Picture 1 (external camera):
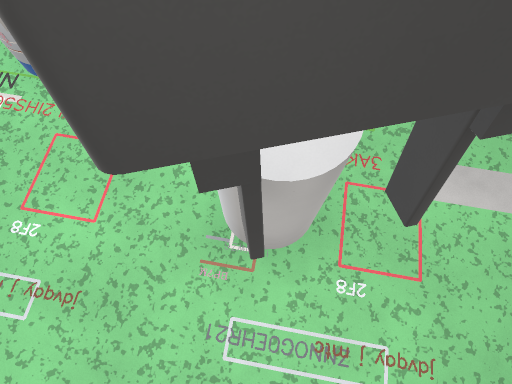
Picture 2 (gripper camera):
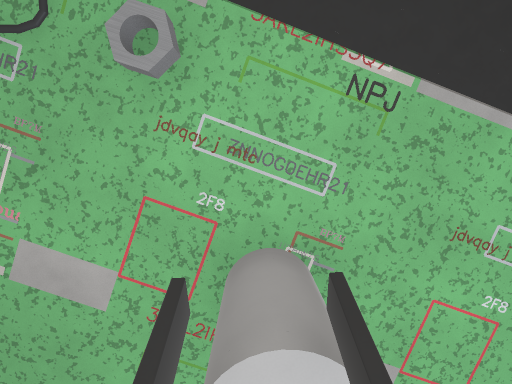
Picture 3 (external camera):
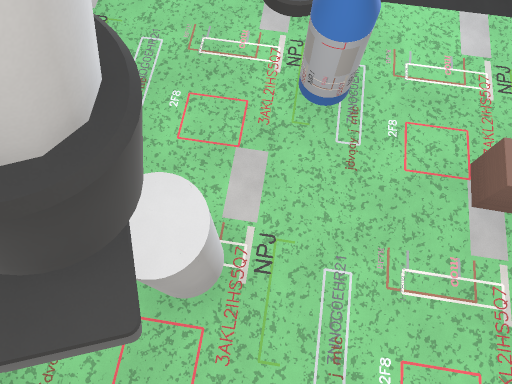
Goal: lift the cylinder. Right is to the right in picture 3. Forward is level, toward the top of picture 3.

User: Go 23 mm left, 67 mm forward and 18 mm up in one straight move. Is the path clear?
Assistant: Yes
